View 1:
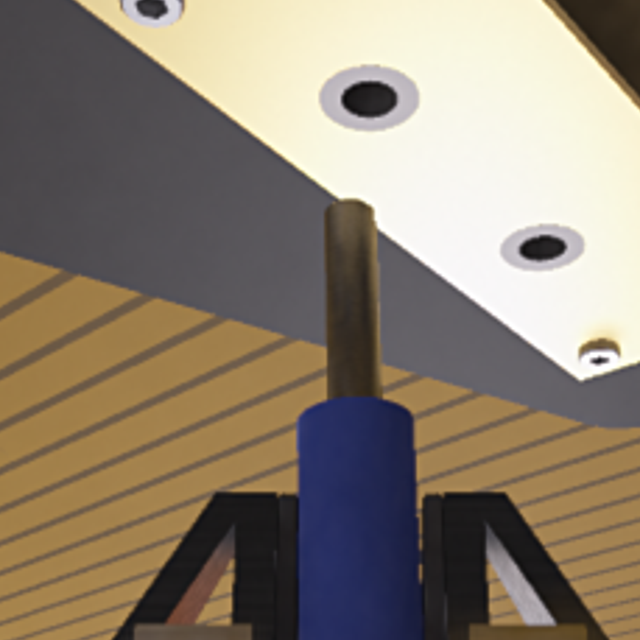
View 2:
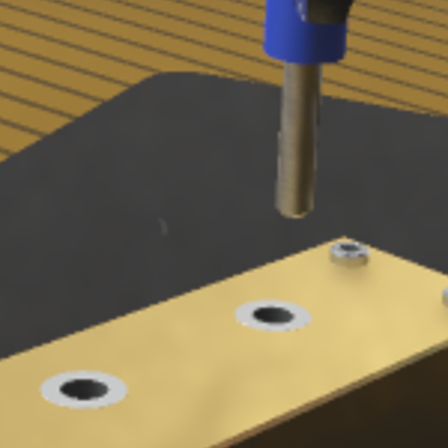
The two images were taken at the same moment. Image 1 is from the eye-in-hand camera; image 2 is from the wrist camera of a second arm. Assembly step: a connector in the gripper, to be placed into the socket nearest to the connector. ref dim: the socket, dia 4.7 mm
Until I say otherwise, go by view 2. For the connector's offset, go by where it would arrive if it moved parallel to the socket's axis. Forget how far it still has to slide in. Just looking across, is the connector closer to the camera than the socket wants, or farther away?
farther away
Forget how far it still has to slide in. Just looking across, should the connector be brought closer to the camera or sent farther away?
closer
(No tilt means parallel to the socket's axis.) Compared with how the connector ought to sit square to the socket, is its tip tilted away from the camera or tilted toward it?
Away from the camera
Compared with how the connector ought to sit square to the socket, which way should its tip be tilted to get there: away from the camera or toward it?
Toward it
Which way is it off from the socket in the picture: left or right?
Right
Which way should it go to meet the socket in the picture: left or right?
Left
